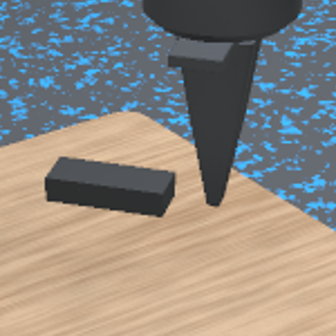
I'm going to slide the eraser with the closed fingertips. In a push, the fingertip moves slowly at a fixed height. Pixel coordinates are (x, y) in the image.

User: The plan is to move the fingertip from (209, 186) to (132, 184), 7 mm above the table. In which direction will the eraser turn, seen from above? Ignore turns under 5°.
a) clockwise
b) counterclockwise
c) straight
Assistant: c
